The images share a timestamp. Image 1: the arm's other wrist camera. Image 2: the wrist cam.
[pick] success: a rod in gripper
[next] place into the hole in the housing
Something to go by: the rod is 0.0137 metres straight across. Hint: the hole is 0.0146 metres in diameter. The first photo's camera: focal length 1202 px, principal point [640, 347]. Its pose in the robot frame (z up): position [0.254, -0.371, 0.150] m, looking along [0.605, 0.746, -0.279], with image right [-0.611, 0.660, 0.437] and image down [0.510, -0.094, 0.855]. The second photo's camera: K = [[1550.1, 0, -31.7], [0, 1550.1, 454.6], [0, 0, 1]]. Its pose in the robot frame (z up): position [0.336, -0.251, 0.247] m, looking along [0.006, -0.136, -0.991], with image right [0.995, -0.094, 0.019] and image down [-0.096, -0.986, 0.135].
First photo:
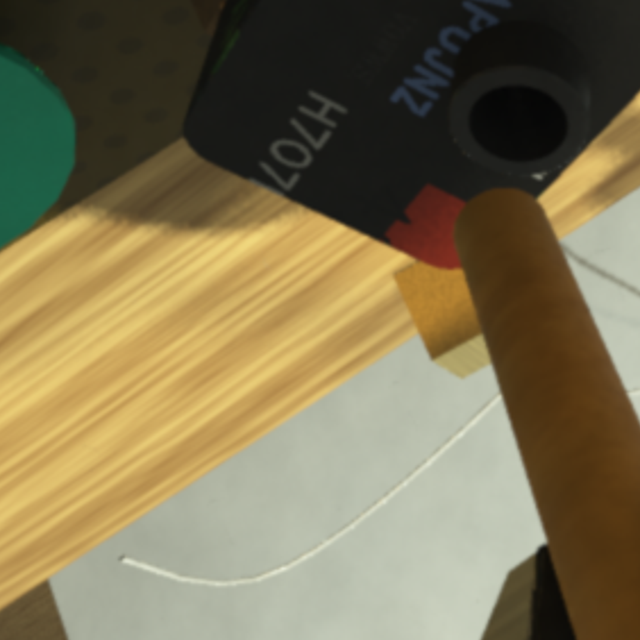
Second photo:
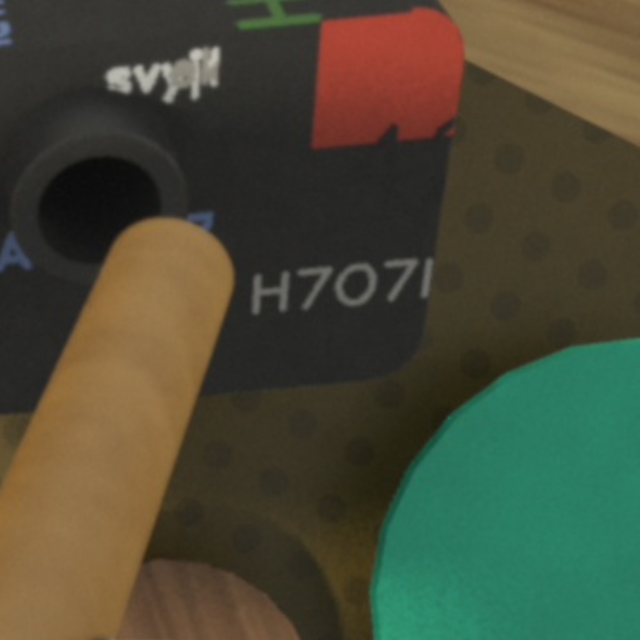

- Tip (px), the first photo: [501, 231]
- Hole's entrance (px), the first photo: [518, 124]
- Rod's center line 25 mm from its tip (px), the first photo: [537, 327]
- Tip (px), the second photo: [169, 274]
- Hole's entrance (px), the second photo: [99, 211]
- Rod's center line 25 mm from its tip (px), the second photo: [116, 408]
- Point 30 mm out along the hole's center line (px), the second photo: [137, 365]
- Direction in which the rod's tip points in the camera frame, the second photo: [0.30, -0.60, 0.74]
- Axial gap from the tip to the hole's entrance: 1.7 cm
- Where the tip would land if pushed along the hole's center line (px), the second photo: [146, 195]
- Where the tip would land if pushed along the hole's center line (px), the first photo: [507, 152]
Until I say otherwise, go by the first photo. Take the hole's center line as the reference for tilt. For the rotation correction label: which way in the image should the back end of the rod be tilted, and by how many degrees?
Left, 13°
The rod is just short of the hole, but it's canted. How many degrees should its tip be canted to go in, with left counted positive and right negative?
-13°
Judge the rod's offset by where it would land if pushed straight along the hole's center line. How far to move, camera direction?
6 mm toward the camera.
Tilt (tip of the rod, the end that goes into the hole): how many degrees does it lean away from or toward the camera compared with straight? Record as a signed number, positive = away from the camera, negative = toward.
17°
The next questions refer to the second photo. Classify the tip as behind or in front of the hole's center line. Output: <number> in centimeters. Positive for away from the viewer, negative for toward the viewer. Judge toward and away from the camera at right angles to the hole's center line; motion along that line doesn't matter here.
0.0
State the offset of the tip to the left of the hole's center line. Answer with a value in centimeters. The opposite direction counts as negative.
-0.6
